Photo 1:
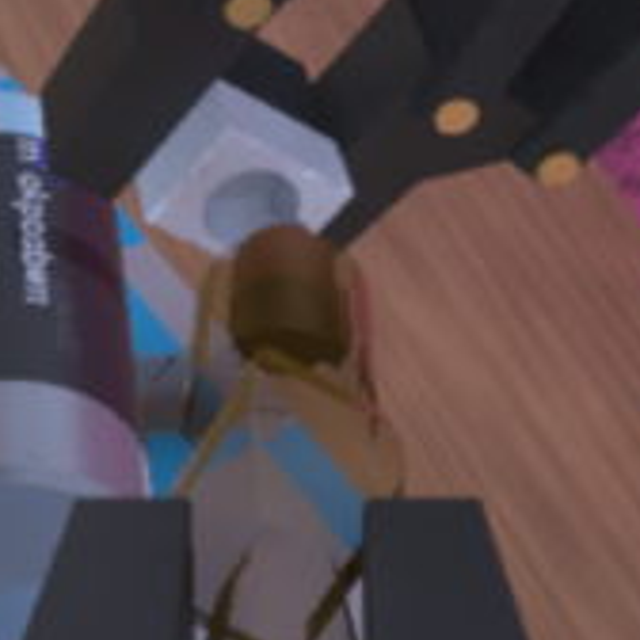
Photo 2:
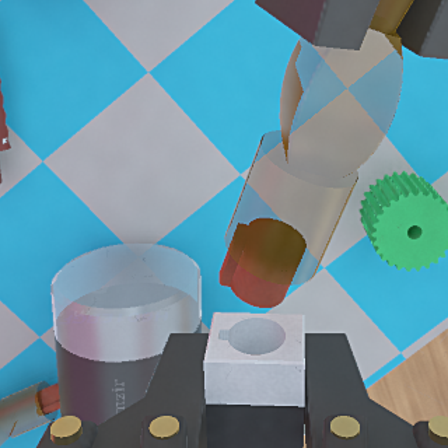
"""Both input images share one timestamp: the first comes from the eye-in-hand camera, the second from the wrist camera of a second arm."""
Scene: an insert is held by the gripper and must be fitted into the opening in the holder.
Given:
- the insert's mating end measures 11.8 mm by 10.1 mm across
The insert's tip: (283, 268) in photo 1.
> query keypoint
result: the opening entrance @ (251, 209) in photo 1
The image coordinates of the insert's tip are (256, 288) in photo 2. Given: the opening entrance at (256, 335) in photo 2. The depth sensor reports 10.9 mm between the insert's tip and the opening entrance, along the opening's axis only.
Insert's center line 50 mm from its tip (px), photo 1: (277, 600)
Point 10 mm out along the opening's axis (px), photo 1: (271, 275)
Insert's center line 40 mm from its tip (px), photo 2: (341, 79)
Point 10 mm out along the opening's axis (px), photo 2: (256, 286)
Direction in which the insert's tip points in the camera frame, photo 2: [-0.32, 0.87, 0.37]
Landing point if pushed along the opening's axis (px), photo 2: (256, 342)
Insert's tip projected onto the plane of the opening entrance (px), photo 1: (261, 197)

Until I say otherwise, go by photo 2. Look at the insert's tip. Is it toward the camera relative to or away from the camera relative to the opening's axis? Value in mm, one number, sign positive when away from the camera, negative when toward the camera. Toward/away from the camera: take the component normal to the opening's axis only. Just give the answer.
-1.8

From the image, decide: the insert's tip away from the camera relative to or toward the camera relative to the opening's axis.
Toward

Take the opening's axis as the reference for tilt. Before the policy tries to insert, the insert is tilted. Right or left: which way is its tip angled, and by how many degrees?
Left, 19 degrees

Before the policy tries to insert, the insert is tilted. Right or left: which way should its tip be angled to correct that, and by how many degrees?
Right, 19 degrees

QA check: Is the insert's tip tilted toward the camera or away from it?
The tip is tilted 5° away from the camera.

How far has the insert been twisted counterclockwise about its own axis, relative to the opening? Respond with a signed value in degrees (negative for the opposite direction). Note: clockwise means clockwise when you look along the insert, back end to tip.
8

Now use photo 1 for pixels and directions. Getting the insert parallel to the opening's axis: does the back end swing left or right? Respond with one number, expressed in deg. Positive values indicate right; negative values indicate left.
9

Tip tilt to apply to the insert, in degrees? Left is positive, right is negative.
+9°
